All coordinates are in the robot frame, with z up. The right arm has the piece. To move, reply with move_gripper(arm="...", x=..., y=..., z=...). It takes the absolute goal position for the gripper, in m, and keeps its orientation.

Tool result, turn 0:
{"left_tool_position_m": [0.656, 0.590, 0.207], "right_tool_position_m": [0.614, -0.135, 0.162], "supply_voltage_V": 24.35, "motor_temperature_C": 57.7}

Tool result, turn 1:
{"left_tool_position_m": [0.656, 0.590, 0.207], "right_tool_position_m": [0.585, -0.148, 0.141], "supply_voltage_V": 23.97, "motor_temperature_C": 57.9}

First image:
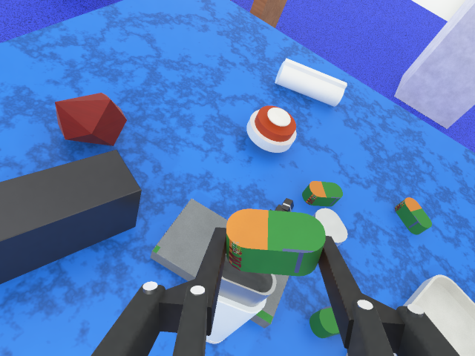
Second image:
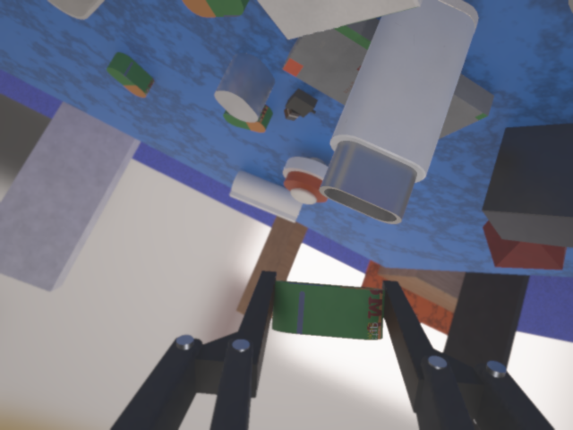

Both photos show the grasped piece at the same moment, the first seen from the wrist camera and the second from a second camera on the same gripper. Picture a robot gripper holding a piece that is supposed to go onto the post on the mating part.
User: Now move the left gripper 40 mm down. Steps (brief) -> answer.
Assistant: Now at [0.656, 0.590, 0.207]
Move by [0.000, 0.000, -0.040]
x: 0.656 + 0.000 = 0.656
y: 0.590 + 0.000 = 0.590
z: 0.207 - 0.040 = 0.167
So: move_gripper(arm="left", x=0.656, y=0.590, z=0.167)
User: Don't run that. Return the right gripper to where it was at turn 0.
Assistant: move_gripper(arm="right", x=0.614, y=-0.135, z=0.162)
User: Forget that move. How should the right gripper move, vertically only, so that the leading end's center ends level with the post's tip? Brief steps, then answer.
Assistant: Now at [0.585, -0.148, 0.141]
Move by [0.000, 0.000, -0.036]
x: 0.585 + 0.000 = 0.585
y: -0.148 + 0.000 = -0.148
z: 0.141 - 0.036 = 0.105
So: move_gripper(arm="right", x=0.585, y=-0.148, z=0.105)
